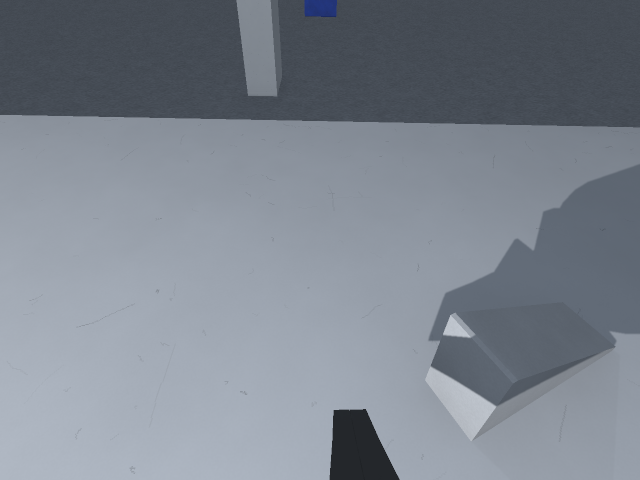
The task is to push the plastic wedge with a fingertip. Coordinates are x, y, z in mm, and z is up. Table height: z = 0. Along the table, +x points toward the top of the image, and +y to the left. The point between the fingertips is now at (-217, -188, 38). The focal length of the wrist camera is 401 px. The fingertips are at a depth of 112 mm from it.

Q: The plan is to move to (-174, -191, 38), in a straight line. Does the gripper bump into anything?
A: No.

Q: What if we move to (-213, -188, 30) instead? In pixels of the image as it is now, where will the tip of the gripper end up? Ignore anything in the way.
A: (347, 426)

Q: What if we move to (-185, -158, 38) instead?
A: (255, 331)

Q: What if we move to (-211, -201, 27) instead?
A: (389, 424)

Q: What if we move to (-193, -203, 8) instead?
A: (383, 393)
